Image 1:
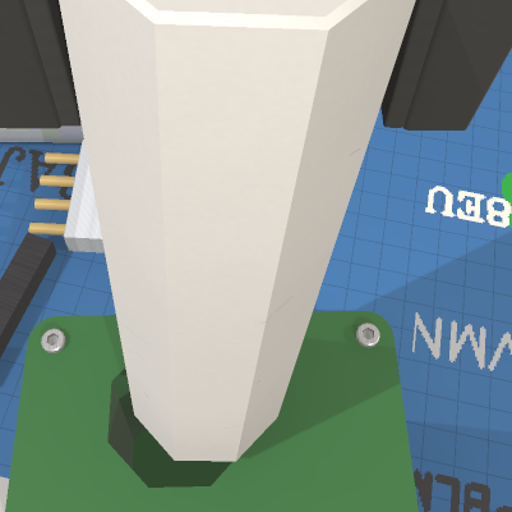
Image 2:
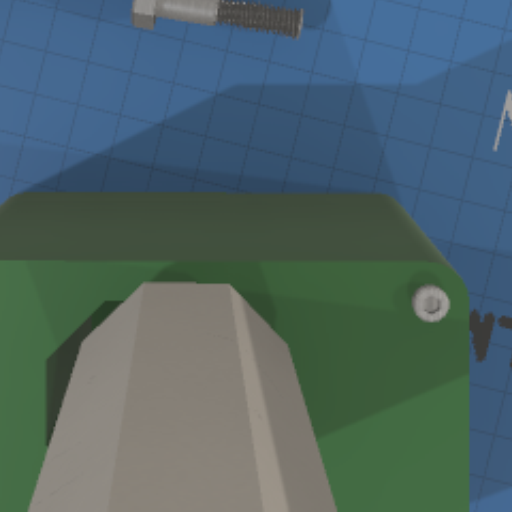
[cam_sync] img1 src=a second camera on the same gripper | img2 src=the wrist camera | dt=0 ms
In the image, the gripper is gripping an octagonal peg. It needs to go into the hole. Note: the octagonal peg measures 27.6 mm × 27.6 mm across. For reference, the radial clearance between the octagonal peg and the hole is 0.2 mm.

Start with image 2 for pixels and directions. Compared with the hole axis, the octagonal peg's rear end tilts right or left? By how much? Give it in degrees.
2° right

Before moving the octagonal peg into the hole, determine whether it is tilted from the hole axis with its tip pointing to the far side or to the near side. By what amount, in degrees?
1° to the far side

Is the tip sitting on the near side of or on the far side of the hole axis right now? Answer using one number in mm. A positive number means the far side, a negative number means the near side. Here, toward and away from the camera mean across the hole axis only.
-4.2

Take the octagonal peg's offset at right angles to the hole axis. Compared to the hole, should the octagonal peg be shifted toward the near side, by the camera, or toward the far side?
Toward the far side, 4.2 mm.
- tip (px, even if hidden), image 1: [206, 386]
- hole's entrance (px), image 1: [180, 409]
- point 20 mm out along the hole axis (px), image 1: [176, 378]
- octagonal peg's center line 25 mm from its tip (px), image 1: [210, 341]
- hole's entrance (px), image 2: [147, 402]
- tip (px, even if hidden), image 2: [184, 384]
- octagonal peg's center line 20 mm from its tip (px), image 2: [183, 445]
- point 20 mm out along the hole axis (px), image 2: [134, 467]
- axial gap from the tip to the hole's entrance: 2.5 mm
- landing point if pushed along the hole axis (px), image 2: [184, 377]
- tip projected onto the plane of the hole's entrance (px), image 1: [207, 390]
